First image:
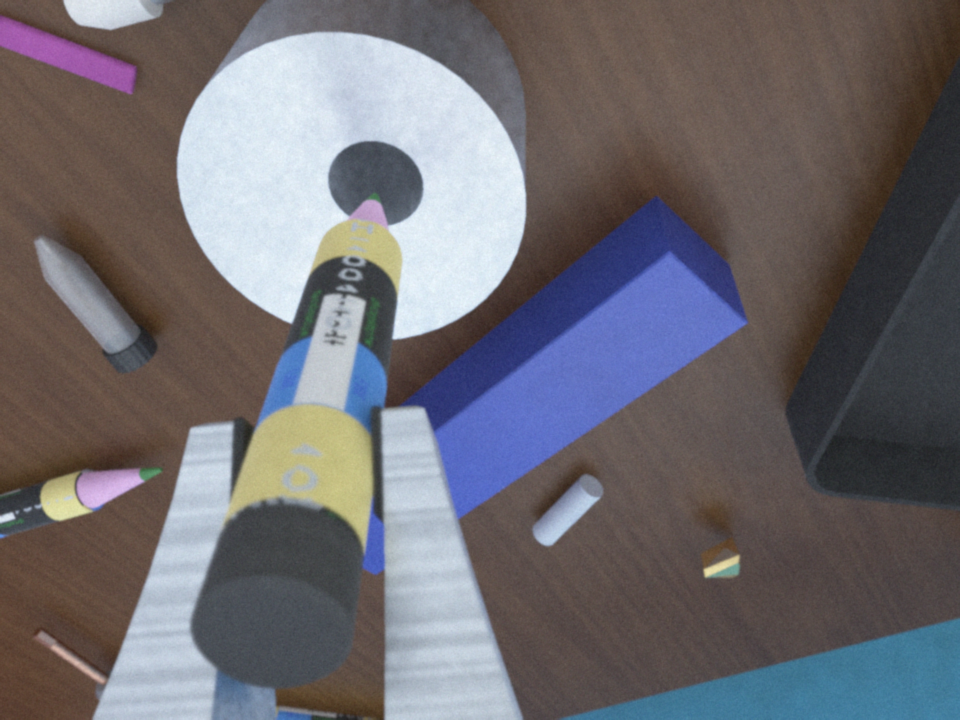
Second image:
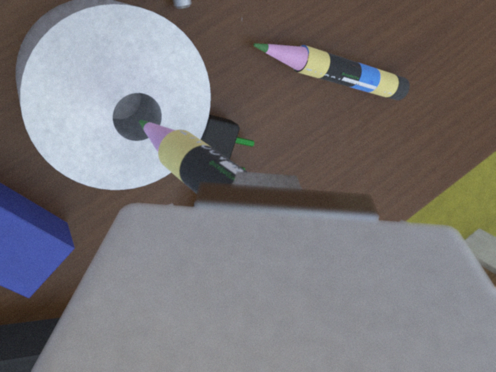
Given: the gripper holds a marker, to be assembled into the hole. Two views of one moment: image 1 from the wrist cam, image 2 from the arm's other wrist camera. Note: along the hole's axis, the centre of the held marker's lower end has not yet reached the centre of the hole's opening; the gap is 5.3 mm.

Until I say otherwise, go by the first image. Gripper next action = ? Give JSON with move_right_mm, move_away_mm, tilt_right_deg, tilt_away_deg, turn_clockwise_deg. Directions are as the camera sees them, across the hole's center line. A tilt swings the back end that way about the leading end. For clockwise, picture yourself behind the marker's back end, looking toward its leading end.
{"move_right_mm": -0.4, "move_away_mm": 0.1, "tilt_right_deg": 0, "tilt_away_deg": 10, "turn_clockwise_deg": 0}
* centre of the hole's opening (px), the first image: [375, 185]
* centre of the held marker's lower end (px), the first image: [374, 196]
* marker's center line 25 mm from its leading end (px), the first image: [364, 239]
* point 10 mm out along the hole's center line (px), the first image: [370, 206]
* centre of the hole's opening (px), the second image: [137, 117]
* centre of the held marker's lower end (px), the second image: [140, 121]
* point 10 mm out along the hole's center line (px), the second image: [143, 123]
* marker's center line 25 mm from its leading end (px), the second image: [166, 140]
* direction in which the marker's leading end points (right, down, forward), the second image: [-0.59, -0.43, 0.68]
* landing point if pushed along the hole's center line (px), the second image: [137, 118]
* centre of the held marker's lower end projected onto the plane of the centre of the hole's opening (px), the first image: [377, 185]
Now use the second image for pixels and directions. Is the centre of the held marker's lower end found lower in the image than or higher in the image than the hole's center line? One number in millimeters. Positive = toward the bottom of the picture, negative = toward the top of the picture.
0
